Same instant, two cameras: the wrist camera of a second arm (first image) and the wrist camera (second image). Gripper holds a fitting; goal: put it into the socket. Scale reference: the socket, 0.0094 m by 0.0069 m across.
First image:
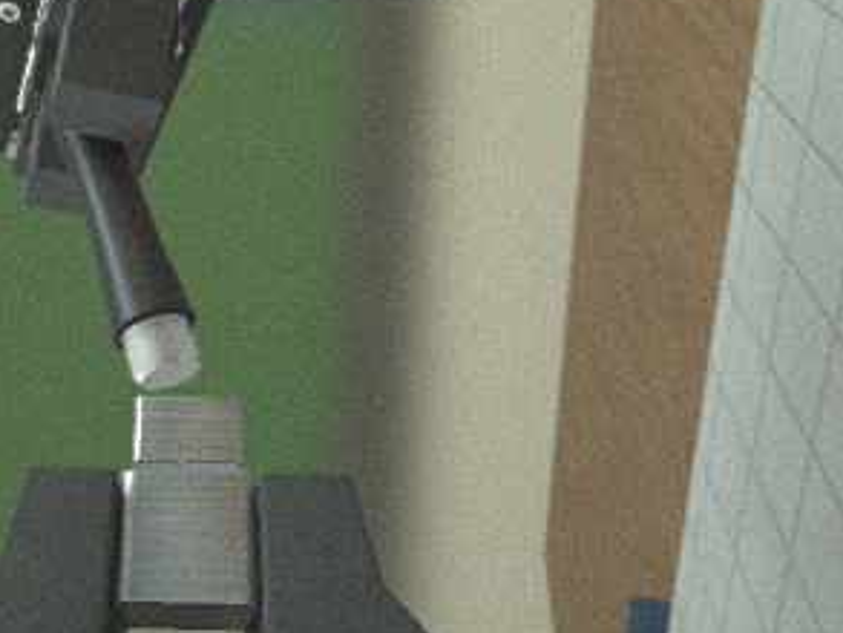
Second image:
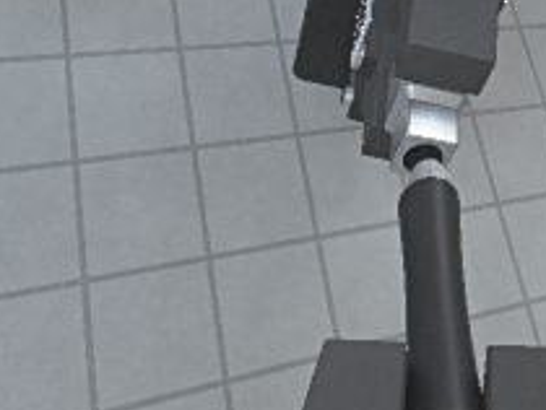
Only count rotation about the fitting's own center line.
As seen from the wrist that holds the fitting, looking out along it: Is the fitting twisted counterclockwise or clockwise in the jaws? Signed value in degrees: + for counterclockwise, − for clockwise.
-15
